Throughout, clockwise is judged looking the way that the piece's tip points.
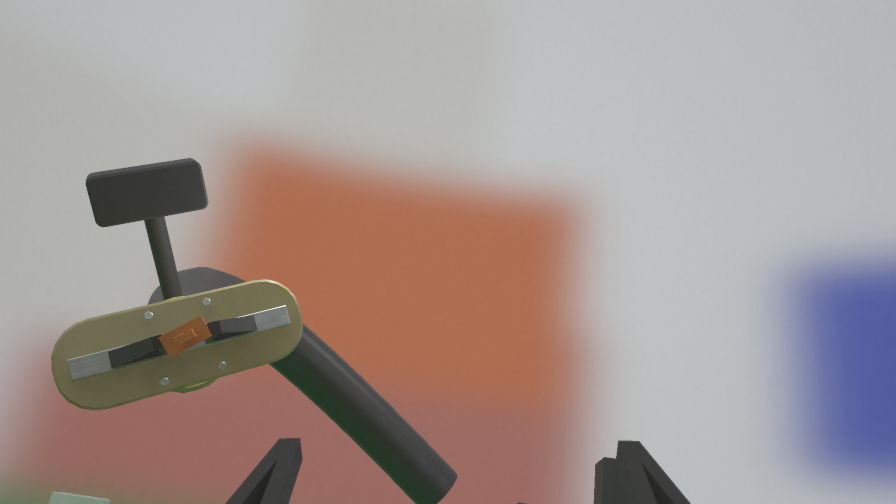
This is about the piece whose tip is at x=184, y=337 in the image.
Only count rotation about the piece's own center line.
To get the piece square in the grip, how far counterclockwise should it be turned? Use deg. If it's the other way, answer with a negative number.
+15
